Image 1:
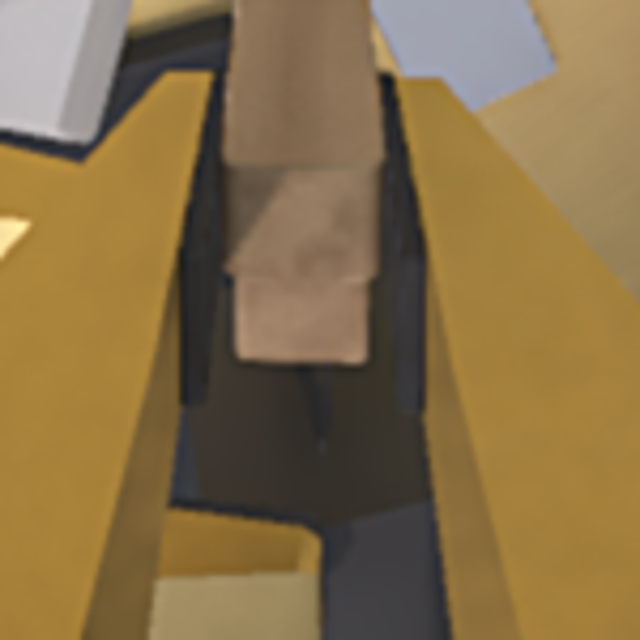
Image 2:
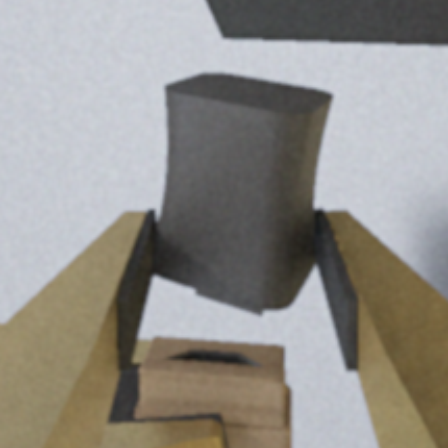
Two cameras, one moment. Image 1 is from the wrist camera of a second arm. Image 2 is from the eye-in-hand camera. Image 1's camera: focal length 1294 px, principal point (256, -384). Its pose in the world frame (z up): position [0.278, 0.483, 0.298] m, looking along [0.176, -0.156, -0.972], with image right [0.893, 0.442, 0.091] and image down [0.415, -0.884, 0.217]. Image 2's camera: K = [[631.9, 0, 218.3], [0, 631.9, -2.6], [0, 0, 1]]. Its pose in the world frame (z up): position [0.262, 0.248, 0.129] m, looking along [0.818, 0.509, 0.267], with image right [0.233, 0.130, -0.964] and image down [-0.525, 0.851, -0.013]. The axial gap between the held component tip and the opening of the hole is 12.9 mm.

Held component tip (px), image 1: (309, 324)
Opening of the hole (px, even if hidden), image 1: (302, 252)
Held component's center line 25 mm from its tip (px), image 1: (315, 476)
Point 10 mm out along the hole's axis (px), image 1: (302, 326)
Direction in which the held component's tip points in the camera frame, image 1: [-0.04, -0.95, -0.32]
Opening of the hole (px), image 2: (214, 356)
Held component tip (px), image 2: (229, 303)
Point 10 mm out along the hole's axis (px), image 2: (213, 316)
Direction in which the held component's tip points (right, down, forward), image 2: [-0.10, 0.99, 0.07]
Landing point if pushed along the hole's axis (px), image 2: (230, 355)
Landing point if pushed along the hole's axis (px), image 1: (310, 230)

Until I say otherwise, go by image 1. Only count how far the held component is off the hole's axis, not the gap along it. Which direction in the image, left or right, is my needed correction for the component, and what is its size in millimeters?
Left, 0.9 mm

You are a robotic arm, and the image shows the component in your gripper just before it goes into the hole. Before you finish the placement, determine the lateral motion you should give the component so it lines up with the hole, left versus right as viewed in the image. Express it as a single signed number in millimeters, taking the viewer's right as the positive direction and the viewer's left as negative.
-0.9 mm

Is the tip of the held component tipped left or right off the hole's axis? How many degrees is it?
Left, 2°

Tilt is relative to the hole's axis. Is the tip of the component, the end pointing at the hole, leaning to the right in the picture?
No

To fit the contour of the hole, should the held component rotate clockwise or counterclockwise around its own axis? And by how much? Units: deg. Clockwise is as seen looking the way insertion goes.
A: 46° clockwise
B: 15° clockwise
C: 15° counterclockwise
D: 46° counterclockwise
C

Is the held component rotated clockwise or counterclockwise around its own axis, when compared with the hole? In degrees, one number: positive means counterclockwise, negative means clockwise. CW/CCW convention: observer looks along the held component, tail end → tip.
-15

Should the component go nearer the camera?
Yes

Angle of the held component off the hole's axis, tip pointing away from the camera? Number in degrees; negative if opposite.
-6

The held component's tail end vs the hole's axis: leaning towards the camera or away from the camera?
Away
